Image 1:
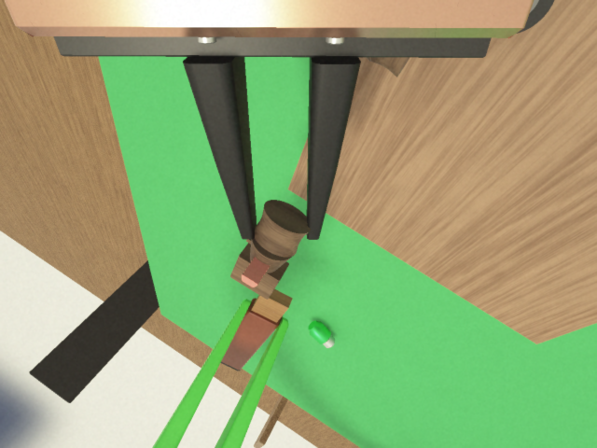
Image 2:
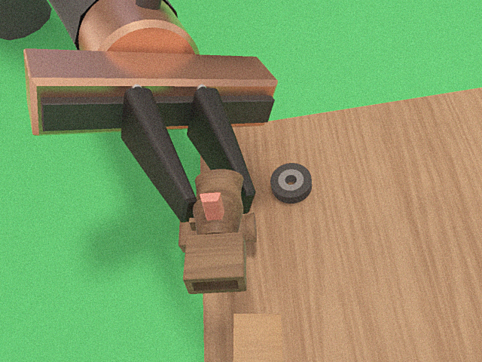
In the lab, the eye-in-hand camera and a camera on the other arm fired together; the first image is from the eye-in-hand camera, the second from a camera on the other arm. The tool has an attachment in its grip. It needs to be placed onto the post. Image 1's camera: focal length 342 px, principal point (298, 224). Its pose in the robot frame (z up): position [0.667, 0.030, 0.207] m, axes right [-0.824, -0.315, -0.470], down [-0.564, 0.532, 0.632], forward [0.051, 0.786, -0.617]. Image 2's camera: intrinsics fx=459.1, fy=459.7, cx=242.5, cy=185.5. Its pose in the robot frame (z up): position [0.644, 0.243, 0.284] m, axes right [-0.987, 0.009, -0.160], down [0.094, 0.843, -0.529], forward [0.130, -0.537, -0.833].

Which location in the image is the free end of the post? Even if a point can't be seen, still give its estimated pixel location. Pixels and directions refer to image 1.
(277, 296)
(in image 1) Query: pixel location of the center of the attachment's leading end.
(254, 280)
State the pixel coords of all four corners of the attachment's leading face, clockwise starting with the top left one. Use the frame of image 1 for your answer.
(241, 260), (277, 283), (267, 300), (229, 277)
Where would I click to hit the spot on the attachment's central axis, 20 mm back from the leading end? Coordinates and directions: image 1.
(265, 257)
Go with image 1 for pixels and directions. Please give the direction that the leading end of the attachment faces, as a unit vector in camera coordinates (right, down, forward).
[-0.36, 0.62, 0.70]
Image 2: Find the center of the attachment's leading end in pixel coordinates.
(215, 285)
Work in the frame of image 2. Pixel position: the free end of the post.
(257, 316)
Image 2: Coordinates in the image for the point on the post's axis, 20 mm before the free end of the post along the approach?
(256, 264)
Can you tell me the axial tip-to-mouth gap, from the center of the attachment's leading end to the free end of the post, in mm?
10.1
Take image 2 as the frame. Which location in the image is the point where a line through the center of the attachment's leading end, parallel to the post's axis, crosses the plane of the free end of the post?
(214, 313)
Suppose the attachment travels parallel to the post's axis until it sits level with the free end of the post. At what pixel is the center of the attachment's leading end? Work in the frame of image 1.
(249, 288)
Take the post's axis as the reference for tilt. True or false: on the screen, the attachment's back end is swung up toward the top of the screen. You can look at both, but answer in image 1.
True
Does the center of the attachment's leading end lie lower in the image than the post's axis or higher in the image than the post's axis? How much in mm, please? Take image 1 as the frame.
1.6 mm higher
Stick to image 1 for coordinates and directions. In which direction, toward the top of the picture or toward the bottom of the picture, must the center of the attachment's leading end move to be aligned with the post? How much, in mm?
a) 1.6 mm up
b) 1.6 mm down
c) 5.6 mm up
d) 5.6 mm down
b
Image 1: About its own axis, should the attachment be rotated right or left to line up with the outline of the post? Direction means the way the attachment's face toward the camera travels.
Right
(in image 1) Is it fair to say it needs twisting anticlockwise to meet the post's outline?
Yes
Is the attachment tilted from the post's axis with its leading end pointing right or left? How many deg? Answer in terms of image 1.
1 degree left
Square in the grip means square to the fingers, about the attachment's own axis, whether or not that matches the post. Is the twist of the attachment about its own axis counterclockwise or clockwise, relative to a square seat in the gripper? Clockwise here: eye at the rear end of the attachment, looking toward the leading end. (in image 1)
Clockwise
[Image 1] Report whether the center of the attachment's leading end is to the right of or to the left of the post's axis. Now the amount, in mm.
15.2 mm left
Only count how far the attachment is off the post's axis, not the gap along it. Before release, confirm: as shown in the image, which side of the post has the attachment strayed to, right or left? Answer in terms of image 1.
Left
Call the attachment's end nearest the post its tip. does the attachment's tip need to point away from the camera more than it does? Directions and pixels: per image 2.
yes
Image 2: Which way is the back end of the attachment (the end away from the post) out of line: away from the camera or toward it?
Away from the camera
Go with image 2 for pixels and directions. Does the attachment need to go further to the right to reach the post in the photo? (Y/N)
Y
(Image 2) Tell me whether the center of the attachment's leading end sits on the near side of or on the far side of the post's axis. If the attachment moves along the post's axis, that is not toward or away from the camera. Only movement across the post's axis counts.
Near side
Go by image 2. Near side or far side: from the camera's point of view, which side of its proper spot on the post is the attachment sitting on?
Near side
